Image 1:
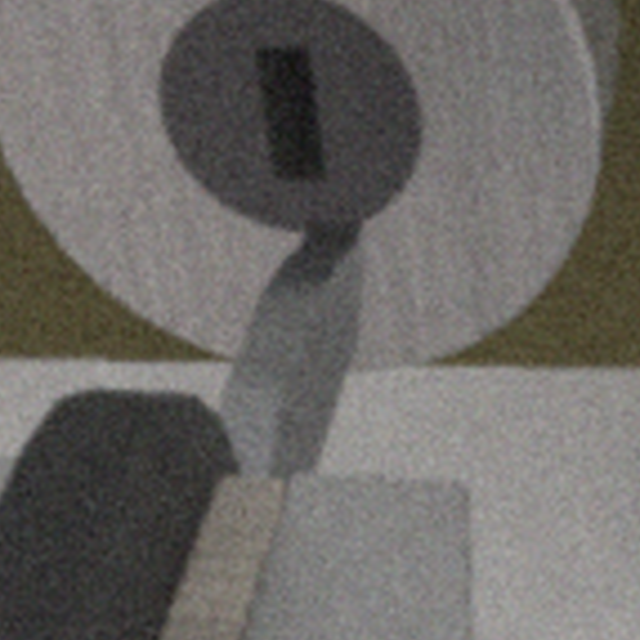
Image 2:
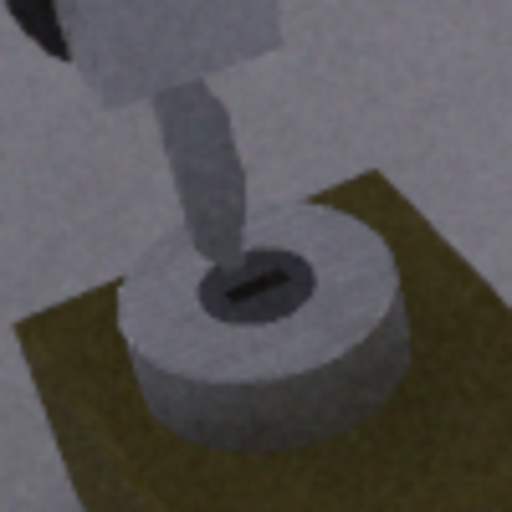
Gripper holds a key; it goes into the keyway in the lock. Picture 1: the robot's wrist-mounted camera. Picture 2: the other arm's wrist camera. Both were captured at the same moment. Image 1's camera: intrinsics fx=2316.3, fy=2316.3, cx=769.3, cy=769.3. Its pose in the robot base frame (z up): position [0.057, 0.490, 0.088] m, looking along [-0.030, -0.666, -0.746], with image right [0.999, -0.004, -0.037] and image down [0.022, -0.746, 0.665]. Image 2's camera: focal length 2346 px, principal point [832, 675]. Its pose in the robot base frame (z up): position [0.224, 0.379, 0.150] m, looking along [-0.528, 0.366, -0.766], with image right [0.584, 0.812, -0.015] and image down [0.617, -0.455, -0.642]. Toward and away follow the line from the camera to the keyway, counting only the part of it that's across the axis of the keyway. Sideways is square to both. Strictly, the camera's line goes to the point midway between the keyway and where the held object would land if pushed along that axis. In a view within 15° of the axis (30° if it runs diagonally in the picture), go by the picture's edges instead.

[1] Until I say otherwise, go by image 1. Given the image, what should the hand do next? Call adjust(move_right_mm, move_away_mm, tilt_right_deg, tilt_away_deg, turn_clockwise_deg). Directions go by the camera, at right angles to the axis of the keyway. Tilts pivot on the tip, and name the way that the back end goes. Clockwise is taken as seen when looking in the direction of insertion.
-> adjust(-4.1, -1.1, 0, 0, -3)
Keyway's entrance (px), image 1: [291, 114]
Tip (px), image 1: [338, 240]
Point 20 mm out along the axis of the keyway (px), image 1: [199, 334]
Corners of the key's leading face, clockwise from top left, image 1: [310, 219], [363, 222], [366, 261], [314, 258]
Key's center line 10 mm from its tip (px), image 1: [297, 356]
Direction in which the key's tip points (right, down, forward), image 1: [0.04, -0.67, 0.74]
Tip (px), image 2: [233, 261]
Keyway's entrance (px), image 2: [257, 286]
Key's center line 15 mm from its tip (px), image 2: [200, 142]
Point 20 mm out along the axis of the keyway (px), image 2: [216, 133]
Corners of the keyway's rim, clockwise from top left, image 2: [222, 292], [280, 267], [291, 280], [233, 305]
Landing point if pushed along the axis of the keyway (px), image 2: [247, 312]
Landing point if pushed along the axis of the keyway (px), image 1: [364, 169]
